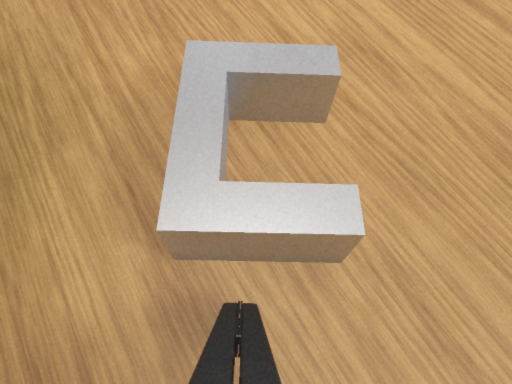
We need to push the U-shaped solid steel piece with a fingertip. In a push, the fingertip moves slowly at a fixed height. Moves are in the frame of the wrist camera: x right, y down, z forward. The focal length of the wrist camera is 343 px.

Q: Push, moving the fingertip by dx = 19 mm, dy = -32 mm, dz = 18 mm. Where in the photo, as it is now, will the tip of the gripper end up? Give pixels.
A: (287, 219)

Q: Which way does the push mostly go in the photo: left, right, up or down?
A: up

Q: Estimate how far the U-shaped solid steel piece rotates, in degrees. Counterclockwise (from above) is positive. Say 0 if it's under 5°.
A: 11
